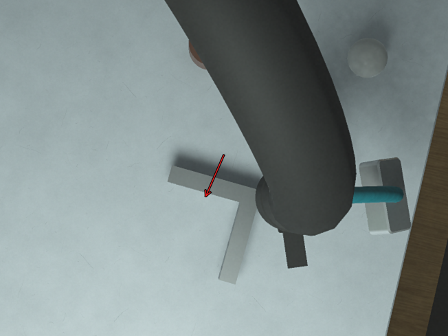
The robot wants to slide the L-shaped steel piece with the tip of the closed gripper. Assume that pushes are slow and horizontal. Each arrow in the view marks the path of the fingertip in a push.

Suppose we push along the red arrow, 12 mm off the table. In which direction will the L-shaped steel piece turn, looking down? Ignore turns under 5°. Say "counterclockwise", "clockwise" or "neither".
counterclockwise
